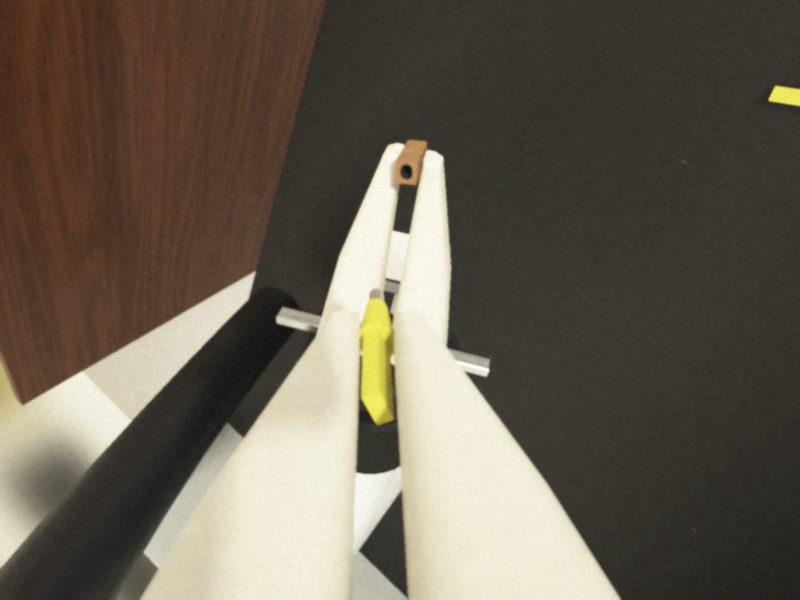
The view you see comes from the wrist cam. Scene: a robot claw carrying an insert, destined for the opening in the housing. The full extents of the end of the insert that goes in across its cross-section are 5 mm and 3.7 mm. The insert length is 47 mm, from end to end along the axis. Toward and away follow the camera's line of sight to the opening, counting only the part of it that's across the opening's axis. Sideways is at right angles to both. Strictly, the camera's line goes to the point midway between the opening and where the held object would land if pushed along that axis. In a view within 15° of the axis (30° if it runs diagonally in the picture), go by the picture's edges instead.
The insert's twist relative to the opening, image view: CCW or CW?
CCW
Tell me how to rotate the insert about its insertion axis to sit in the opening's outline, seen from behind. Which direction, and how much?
Clockwise, 23 degrees
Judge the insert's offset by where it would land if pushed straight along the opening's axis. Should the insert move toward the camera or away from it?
toward
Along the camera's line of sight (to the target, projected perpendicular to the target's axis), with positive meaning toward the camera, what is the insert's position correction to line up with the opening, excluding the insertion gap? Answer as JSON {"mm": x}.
{"mm": 8.3}
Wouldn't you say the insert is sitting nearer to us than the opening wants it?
No
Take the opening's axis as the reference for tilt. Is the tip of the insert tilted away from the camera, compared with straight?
Yes
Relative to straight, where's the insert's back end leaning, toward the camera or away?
It's leaning toward the camera.
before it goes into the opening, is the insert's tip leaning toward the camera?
no
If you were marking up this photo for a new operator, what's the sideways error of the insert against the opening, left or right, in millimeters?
Right, 8.2 mm
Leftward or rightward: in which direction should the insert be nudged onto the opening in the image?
Leftward
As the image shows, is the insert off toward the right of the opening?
Yes
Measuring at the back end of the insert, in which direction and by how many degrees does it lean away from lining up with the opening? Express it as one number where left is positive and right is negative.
-11°
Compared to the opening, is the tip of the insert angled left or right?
Left.
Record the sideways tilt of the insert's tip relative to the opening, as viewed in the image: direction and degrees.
Left, 11°
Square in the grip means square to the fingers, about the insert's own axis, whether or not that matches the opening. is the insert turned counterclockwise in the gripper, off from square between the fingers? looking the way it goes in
yes
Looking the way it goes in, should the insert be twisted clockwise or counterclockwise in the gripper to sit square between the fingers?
It should be twisted clockwise in the gripper.
